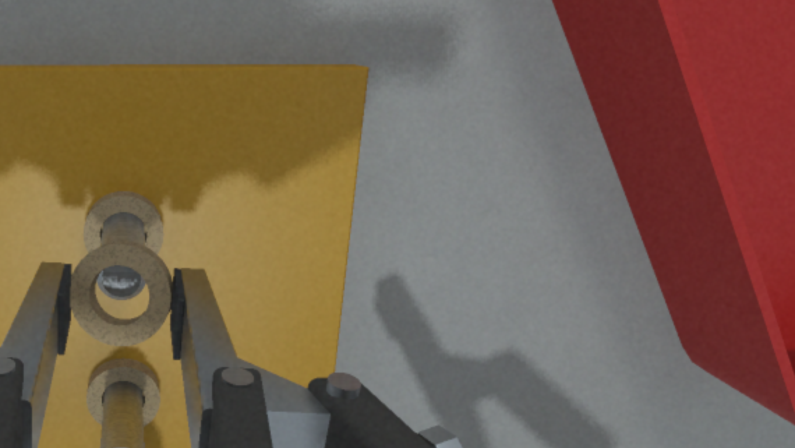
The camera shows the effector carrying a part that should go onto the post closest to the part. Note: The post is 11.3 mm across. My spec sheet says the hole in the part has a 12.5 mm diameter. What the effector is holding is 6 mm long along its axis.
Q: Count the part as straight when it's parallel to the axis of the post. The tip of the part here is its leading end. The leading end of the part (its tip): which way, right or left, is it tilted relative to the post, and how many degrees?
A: Right, 10.7°

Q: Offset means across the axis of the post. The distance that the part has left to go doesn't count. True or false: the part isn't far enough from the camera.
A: False

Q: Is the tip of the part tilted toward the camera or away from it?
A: away

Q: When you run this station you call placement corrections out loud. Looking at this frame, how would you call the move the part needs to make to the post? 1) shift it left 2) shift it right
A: 1

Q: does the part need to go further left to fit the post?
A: yes
